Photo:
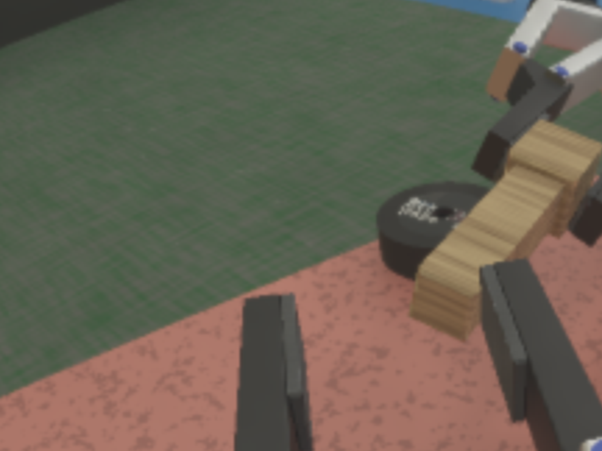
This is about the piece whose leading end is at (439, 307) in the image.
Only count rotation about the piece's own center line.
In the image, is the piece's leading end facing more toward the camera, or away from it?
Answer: Toward
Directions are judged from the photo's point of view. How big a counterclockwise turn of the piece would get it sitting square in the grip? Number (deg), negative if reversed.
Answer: -11
